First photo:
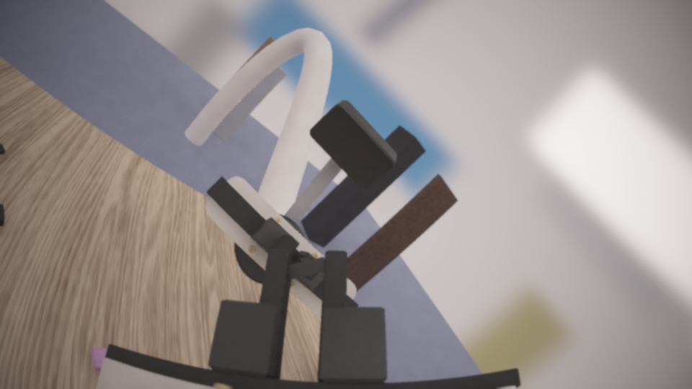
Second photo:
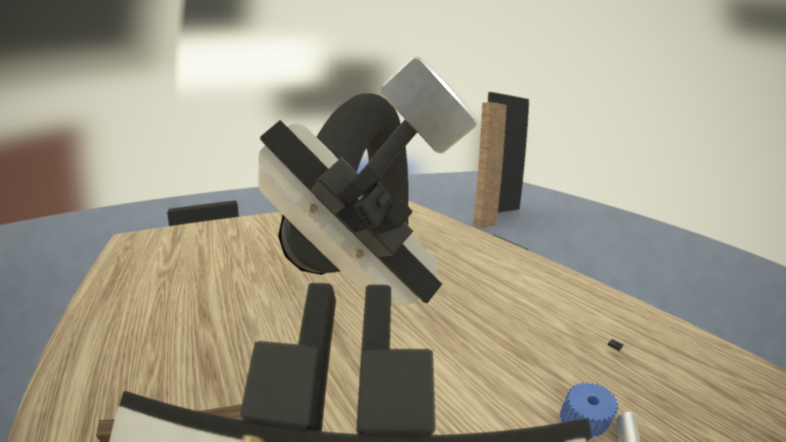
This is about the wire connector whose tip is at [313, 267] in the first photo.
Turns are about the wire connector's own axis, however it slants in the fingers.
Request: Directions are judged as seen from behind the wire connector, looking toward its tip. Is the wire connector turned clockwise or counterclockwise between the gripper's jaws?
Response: counterclockwise
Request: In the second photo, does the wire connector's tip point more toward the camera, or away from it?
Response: toward
